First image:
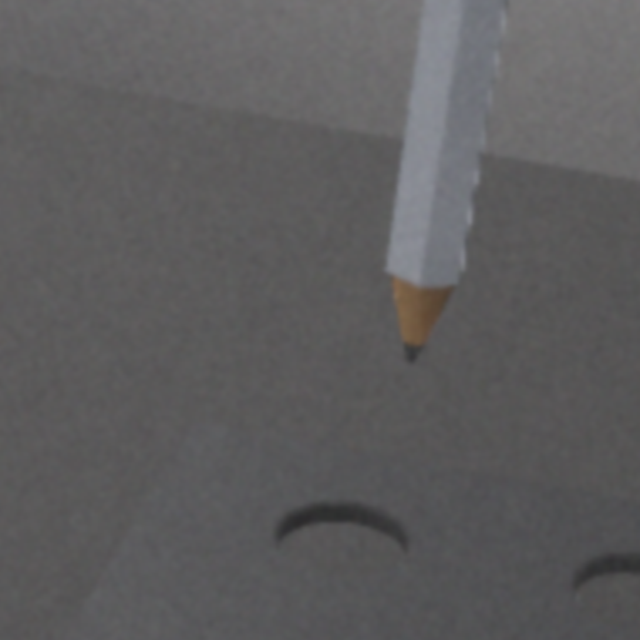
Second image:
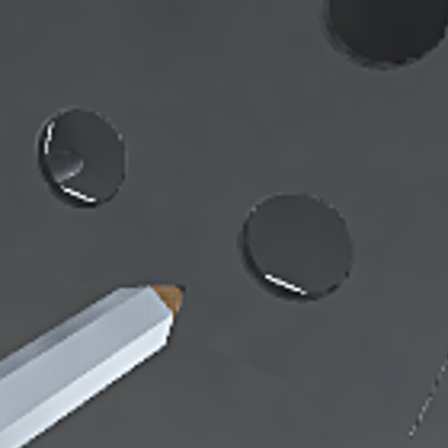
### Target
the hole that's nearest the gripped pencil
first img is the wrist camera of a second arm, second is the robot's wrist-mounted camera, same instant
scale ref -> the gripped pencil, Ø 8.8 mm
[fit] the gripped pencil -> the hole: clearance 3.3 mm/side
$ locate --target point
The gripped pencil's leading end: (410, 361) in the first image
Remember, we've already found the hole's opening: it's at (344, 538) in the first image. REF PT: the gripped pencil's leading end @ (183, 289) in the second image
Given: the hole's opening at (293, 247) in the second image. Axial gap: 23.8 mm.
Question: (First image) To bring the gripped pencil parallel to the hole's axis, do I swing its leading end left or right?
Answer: right

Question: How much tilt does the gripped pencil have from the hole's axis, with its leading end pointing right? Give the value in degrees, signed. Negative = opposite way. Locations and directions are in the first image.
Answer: -3
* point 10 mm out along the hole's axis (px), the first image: (350, 464)
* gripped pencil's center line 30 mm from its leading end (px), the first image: (453, 89)
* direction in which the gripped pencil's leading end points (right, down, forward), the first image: [-0.17, 0.81, 0.56]
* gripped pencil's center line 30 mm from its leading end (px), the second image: (55, 373)
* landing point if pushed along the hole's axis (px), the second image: (255, 235)
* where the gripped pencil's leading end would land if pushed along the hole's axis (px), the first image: (391, 543)

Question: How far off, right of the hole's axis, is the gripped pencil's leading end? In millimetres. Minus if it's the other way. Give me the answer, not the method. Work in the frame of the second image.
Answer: -5.5

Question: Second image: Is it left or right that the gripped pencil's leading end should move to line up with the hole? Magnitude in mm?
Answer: right, 5.5 mm
